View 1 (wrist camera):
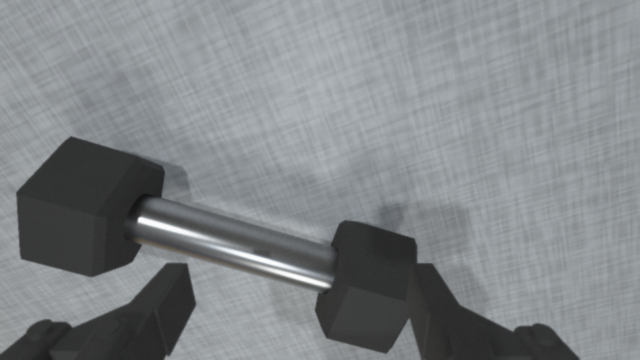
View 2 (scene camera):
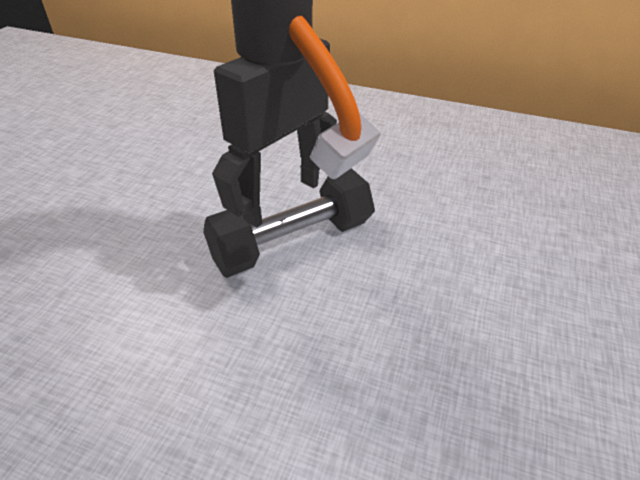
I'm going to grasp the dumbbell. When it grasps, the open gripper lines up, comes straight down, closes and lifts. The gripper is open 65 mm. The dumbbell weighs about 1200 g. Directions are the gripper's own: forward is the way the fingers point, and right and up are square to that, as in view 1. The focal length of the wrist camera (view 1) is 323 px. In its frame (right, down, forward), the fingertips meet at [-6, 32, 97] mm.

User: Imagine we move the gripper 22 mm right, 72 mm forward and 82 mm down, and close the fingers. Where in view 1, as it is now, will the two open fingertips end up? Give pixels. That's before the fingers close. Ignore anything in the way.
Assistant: [298, 310] and [407, 310]

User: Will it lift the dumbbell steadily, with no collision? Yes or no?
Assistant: No
